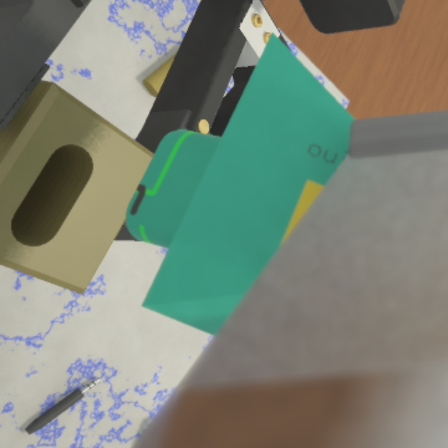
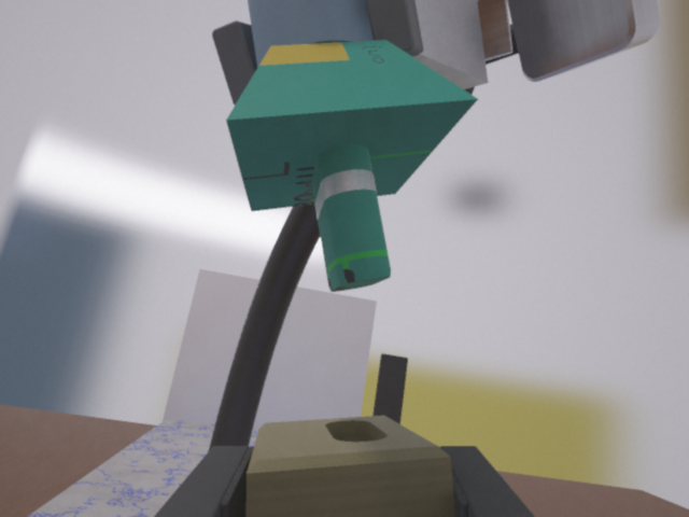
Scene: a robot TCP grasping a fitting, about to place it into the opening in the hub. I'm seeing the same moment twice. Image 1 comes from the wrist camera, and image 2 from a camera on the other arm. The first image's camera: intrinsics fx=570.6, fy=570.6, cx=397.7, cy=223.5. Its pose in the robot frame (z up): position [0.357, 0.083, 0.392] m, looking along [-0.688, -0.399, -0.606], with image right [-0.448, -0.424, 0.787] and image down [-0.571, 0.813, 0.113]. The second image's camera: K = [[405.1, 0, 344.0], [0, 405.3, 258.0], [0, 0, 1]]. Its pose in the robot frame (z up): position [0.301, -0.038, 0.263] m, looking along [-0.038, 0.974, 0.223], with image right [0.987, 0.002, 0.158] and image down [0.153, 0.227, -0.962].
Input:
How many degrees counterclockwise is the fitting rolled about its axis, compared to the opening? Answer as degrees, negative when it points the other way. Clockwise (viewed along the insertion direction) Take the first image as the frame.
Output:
-1

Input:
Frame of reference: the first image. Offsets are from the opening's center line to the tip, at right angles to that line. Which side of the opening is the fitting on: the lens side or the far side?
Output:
the far side

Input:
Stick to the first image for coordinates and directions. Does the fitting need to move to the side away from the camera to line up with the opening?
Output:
No

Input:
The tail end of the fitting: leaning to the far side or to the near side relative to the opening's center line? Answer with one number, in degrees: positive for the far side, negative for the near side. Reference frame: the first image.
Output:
9

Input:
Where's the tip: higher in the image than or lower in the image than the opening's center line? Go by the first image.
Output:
Higher

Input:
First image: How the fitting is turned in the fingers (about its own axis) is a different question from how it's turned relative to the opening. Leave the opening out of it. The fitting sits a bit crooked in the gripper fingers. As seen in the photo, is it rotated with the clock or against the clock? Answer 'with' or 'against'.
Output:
against
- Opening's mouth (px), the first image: (54, 195)
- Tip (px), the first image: (160, 183)
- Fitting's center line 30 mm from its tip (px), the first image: (280, 212)
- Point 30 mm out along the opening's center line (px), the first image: (136, 223)
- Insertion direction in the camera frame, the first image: [-0.86, -0.22, 0.46]
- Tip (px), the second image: (358, 285)
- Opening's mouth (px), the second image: (353, 429)
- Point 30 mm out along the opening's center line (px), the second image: (348, 295)
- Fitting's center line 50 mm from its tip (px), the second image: (321, 74)
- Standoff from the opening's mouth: 31.0 mm
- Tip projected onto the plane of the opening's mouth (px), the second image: (365, 437)
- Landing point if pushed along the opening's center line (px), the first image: (73, 159)

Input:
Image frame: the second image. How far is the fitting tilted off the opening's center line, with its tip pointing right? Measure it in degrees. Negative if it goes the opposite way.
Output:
7

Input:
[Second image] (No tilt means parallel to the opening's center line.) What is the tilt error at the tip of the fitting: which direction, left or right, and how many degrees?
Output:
Right, 7°
